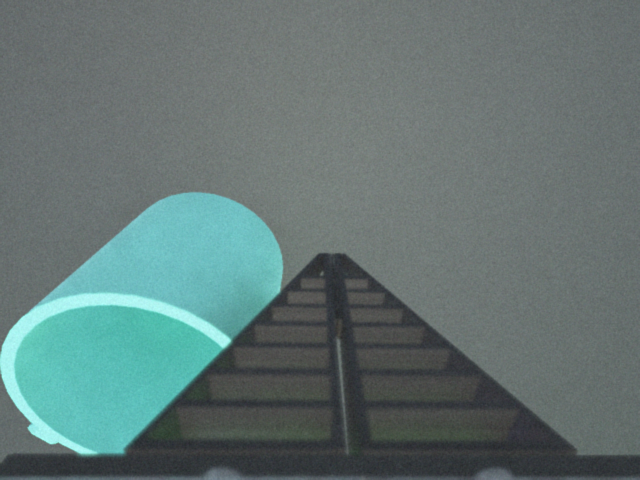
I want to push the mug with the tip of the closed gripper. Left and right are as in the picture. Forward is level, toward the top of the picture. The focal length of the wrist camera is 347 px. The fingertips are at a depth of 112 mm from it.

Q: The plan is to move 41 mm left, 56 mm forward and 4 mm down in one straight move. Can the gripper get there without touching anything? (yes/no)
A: yes

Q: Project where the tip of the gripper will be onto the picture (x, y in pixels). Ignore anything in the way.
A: (174, 67)

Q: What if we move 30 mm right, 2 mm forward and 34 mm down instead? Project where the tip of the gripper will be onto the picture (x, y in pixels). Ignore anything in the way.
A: (401, 213)

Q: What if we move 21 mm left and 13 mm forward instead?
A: (264, 225)

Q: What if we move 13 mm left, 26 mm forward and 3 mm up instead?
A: (285, 188)

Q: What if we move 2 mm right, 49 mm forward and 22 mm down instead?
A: (338, 91)

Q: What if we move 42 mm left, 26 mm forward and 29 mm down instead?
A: (212, 160)

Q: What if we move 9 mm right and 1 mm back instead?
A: (360, 263)

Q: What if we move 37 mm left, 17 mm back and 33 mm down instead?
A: (241, 257)
